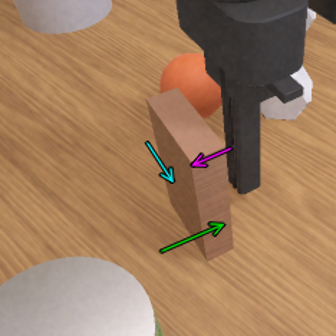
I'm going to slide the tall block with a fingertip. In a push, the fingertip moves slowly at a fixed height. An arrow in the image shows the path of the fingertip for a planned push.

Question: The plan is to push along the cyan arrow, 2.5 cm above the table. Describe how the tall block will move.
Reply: It slides along with almost no turn.
